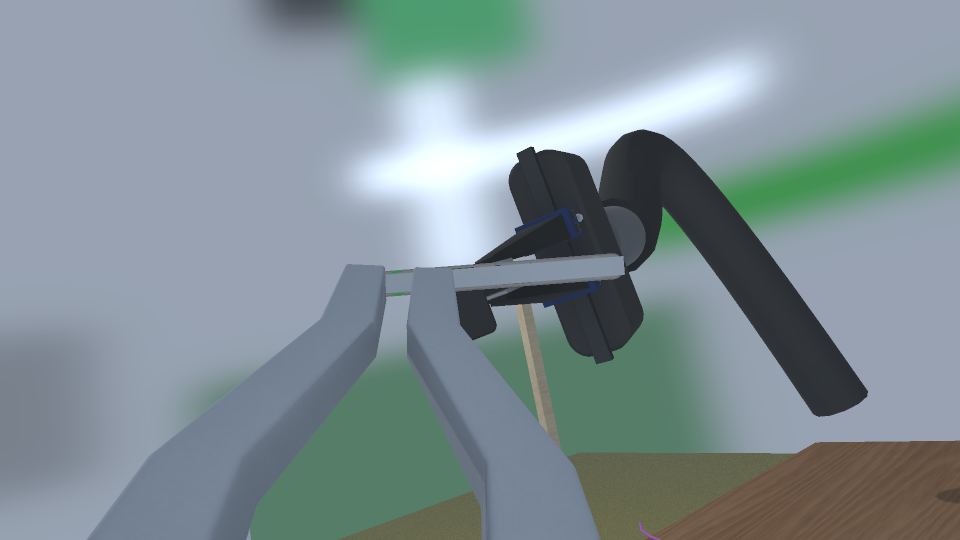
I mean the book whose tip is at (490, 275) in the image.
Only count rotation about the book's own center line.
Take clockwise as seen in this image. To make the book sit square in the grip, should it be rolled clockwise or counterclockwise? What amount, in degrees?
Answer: Counterclockwise, 16°

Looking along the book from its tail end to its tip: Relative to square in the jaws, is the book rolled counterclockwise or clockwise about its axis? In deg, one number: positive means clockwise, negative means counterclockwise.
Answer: -16

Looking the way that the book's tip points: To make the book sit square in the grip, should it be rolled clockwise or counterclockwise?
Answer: Clockwise
